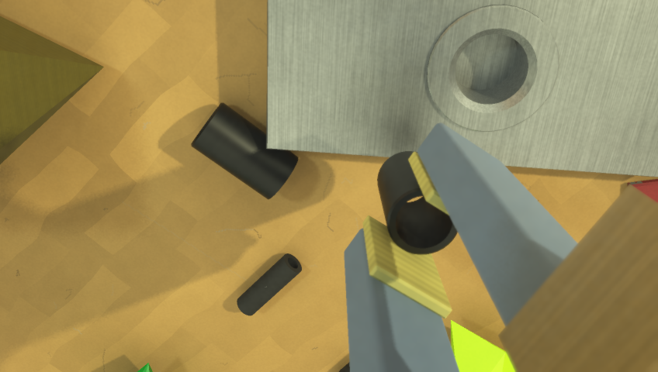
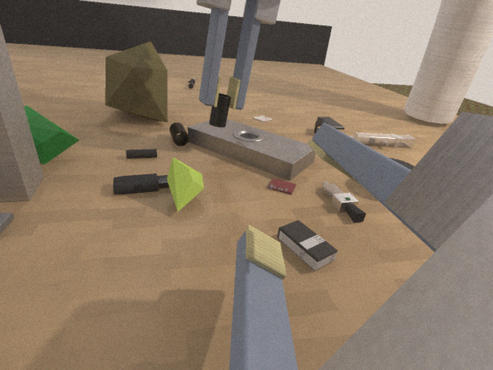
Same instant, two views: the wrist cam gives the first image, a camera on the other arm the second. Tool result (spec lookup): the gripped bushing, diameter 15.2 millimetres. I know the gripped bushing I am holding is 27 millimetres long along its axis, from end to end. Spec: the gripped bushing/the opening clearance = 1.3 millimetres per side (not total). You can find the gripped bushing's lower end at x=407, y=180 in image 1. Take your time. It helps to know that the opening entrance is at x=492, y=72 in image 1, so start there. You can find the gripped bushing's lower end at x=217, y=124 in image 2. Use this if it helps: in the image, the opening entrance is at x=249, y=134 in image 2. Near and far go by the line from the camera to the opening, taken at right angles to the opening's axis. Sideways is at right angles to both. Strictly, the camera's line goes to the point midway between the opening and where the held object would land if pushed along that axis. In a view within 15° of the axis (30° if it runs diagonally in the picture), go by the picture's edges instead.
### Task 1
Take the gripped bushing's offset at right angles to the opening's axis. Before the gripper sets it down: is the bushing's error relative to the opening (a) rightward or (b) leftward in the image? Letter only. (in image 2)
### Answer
b
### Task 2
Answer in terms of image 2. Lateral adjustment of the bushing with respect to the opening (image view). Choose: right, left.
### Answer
Right
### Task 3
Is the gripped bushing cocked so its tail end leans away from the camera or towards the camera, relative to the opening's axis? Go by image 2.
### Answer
away
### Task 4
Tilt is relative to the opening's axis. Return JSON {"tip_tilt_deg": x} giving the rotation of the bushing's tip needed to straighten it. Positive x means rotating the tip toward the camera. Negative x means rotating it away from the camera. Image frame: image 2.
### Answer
{"tip_tilt_deg": -5}
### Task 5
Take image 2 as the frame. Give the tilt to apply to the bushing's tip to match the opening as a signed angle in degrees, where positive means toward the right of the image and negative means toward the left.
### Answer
+7°
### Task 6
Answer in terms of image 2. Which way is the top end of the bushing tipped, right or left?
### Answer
It's tipped right.
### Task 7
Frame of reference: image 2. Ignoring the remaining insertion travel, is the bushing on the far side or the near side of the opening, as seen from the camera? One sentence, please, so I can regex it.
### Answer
It is on the near side.
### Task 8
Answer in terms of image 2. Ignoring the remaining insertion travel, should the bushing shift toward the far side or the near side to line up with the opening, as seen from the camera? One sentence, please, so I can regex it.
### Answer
It should shift toward the far side.
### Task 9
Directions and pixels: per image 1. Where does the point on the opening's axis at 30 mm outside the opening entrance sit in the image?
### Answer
x=521, y=115
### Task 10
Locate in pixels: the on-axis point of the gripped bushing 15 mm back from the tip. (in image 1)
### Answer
x=416, y=201
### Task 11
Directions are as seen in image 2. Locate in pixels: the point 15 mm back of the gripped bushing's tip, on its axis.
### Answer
x=220, y=108
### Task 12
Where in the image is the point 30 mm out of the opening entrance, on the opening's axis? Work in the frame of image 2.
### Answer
x=252, y=103
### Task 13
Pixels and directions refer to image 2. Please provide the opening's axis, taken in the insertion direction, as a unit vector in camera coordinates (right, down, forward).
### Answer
[-0.09, 0.86, 0.49]
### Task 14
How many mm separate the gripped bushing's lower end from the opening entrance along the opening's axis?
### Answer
10.5 mm
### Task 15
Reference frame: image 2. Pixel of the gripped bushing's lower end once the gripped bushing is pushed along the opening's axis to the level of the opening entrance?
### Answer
x=216, y=135
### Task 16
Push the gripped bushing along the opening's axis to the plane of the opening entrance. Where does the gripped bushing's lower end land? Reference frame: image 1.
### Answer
x=405, y=162
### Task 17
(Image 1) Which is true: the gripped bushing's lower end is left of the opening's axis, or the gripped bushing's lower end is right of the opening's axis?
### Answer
left
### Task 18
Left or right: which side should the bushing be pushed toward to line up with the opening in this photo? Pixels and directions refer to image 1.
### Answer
right
